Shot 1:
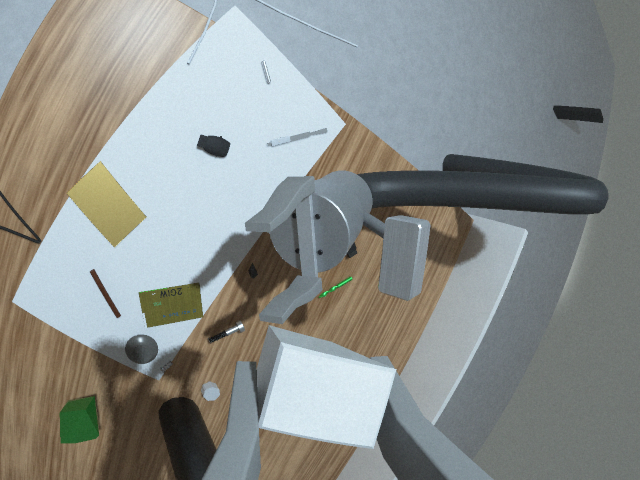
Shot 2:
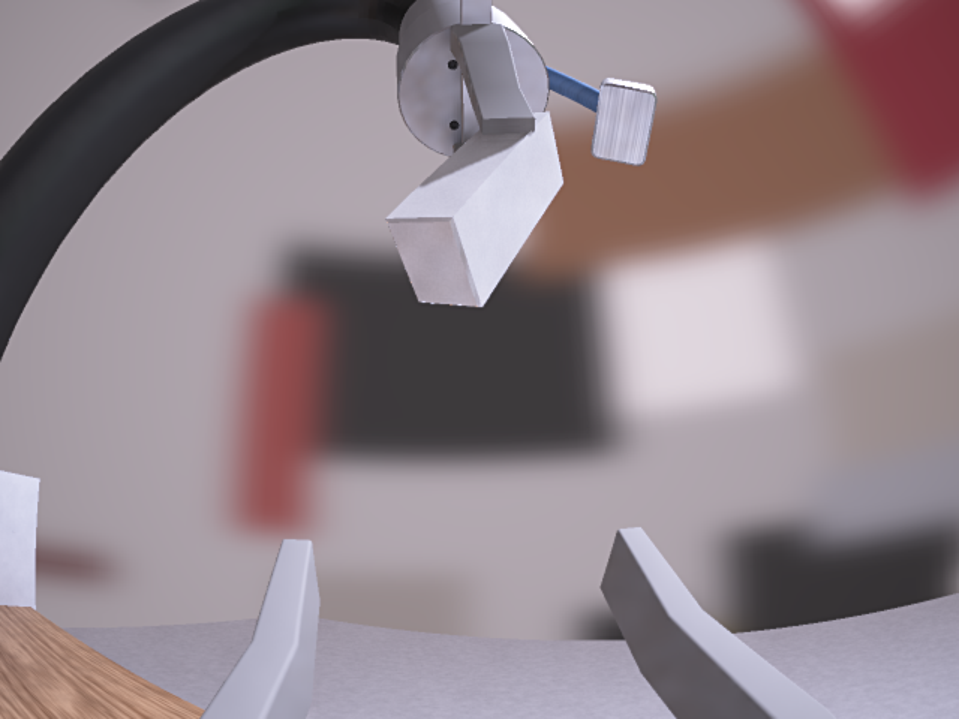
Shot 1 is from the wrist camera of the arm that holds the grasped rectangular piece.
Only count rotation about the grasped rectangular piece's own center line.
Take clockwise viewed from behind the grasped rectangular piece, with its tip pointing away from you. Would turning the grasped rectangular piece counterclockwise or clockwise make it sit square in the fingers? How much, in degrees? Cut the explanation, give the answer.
Counterclockwise, 16°

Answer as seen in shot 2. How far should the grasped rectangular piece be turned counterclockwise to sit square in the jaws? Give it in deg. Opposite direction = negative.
-16

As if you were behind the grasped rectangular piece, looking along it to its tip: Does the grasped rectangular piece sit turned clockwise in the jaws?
Yes

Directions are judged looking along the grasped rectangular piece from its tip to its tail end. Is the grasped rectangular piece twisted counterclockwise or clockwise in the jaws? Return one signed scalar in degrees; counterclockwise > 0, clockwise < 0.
16
